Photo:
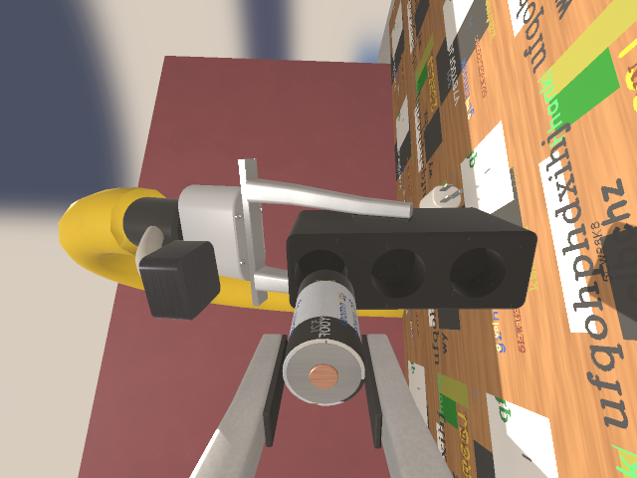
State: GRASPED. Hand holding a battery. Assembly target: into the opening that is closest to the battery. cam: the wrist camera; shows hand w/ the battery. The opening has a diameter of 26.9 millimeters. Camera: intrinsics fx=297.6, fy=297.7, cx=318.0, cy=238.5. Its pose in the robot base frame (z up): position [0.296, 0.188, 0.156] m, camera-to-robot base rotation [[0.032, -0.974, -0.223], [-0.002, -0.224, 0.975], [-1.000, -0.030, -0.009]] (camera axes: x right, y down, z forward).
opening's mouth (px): [320, 274]
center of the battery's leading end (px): [326, 294]
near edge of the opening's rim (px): [321, 249]
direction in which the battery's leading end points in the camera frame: [0.04, -0.32, 0.95]
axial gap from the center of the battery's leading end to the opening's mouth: 12 mm
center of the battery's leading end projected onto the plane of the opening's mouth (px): [326, 283]
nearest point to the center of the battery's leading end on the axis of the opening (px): [320, 285]
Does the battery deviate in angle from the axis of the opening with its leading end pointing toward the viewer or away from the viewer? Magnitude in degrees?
toward, 2°
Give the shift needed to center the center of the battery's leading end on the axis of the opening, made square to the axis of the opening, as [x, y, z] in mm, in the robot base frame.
[4.4, -0.2, 3.0]
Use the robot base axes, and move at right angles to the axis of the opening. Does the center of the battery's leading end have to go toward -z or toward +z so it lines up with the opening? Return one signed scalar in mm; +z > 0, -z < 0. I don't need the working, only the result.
3
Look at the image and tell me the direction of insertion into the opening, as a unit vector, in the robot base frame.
[0.07, 1.00, -0.03]
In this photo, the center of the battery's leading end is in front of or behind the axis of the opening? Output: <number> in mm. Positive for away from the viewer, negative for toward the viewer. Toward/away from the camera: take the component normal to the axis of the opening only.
4
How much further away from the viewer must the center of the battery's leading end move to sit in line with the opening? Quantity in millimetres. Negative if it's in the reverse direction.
-4
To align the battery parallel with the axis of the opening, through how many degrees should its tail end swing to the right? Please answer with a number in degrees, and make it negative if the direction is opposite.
0
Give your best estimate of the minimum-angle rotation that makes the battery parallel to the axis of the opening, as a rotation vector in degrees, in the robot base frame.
[0, 0, 2]
